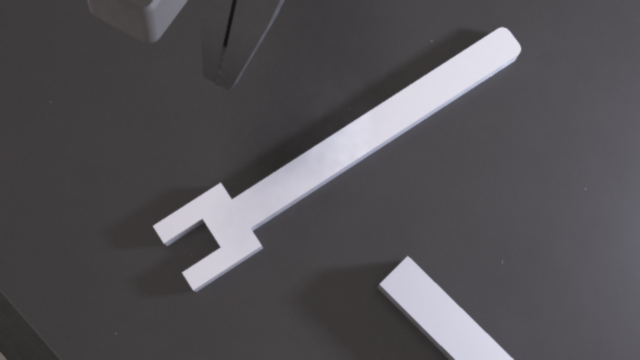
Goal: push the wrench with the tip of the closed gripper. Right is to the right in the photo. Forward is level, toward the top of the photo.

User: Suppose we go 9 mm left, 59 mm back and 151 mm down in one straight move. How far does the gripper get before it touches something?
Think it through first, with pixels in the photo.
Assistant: Path of the gripper's tip: [219, 81] to [230, 226]
Height above the table: 127 mm to -24 mm
After 121 mm, a finger hits the wrench at [224, 189].
Answer: About 121 mm
